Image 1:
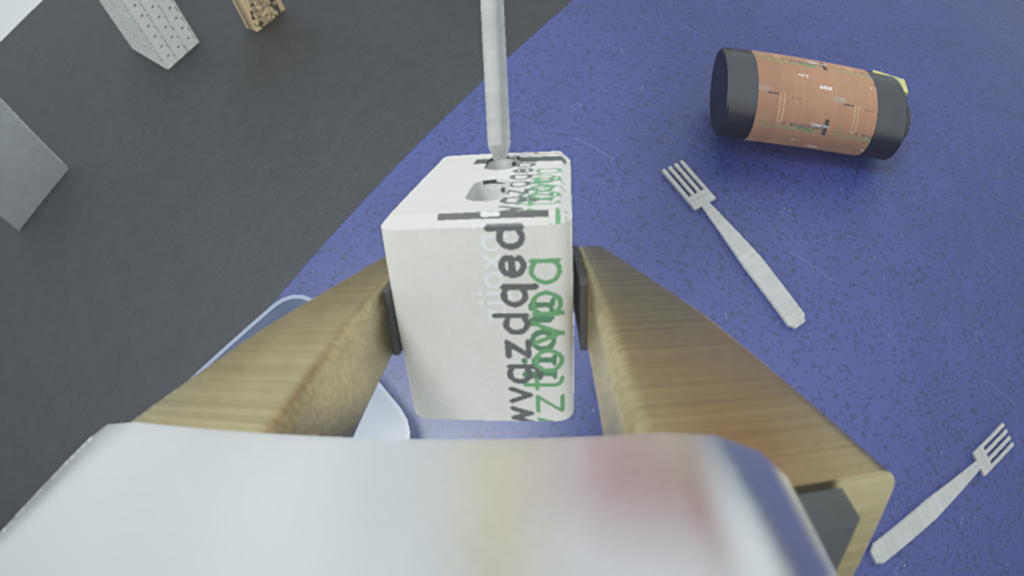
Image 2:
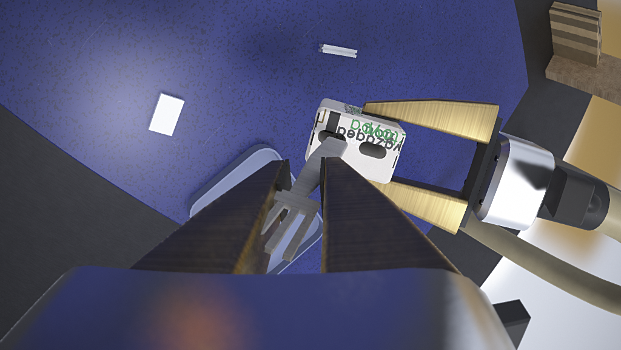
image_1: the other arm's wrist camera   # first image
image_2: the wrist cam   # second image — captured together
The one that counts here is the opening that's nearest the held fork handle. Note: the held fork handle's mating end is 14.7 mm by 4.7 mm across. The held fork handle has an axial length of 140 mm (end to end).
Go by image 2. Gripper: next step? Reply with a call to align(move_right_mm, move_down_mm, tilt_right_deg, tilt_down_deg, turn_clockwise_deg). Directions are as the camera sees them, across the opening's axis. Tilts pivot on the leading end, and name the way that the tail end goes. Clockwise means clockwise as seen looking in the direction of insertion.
align(-4.0, -1.1, 8, 2, 0)
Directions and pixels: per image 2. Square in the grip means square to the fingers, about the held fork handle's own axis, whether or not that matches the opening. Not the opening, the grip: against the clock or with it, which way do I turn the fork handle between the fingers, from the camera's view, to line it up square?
against
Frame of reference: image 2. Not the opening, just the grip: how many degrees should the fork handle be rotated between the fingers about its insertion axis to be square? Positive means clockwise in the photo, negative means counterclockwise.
-20°
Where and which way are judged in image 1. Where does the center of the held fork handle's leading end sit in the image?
[500, 158]
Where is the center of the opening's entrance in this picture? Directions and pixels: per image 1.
[502, 162]
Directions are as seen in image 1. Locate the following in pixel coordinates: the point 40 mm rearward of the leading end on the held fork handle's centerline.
[493, 13]
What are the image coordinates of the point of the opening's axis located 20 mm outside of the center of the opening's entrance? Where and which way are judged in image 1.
[497, 91]
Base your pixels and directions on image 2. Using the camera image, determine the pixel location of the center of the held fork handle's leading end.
[337, 141]
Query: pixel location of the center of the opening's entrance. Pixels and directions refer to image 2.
[331, 138]
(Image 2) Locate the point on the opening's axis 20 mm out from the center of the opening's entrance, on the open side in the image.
[331, 146]
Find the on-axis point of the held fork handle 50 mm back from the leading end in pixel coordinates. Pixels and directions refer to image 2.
[323, 160]
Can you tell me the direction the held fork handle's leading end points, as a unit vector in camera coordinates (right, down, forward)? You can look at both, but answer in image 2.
[0.23, -0.29, 0.93]
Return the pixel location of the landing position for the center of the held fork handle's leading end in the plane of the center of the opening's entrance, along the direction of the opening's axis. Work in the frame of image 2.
[337, 140]
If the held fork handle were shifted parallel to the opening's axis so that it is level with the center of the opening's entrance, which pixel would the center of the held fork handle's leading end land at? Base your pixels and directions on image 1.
[500, 165]
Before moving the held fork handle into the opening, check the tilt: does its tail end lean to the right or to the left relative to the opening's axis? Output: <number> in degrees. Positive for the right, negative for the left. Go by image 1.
1
